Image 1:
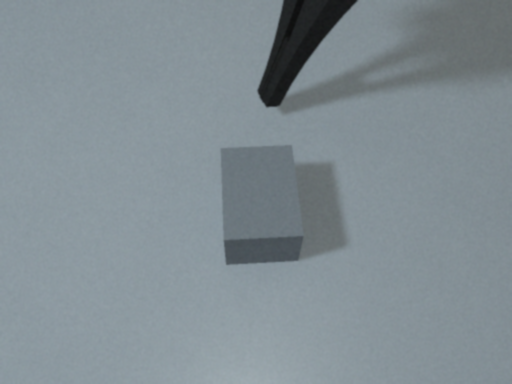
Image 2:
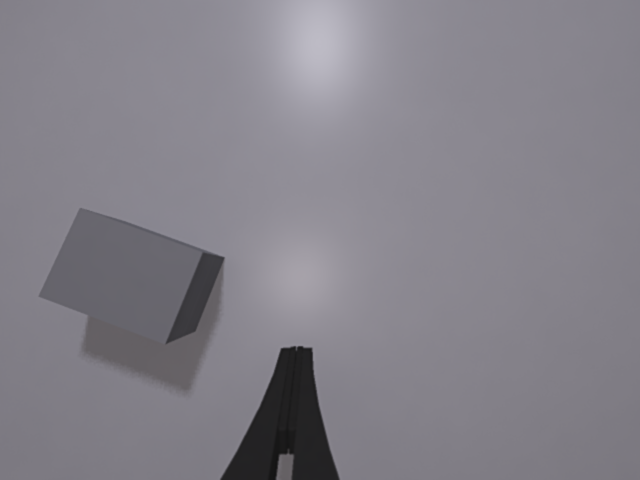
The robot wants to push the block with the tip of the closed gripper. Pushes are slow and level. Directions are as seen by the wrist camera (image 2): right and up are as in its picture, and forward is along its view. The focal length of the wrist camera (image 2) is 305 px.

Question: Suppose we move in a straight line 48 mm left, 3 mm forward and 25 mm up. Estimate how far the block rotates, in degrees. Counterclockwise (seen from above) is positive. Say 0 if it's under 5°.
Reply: 0

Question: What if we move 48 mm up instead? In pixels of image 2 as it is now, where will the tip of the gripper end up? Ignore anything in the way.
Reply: [297, 220]
